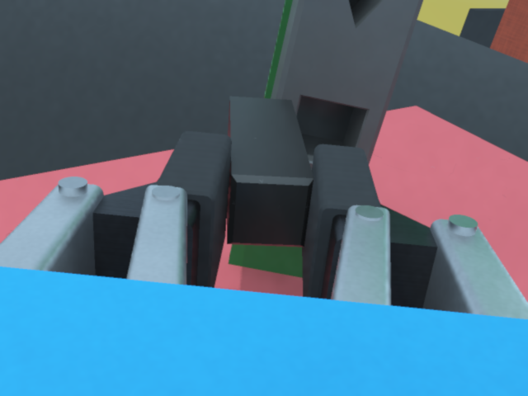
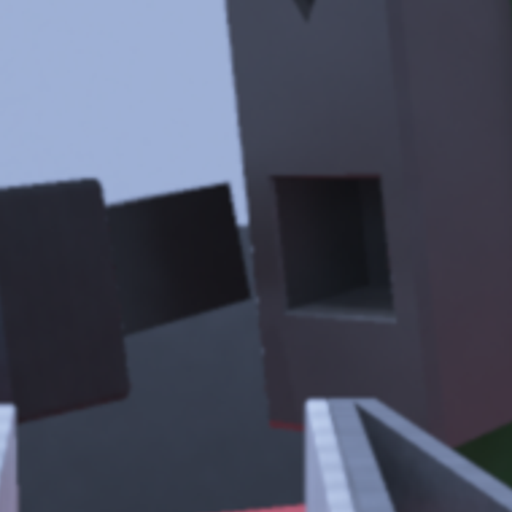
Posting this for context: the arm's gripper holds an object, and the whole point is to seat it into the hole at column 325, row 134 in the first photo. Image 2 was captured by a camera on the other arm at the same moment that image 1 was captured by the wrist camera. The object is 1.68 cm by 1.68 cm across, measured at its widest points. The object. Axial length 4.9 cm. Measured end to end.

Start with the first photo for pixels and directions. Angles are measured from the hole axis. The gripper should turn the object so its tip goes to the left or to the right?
So the tip goes to the right.
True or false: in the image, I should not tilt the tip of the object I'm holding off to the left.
True
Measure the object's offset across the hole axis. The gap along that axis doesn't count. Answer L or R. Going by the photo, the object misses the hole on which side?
L
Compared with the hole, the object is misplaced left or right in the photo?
Left
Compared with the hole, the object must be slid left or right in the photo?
Right
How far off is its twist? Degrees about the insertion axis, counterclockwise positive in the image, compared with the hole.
+7
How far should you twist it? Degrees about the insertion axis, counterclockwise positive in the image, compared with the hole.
-7
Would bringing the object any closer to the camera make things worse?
Yes
